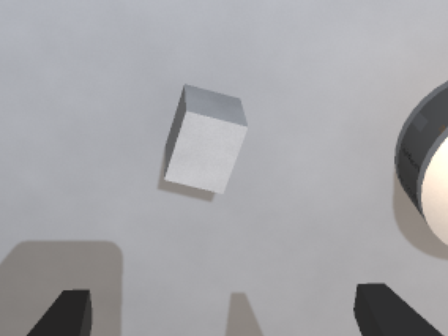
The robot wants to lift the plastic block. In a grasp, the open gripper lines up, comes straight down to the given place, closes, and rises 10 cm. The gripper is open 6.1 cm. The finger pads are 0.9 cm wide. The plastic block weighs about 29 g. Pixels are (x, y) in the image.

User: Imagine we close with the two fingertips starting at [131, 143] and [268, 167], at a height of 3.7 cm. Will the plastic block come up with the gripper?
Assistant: No
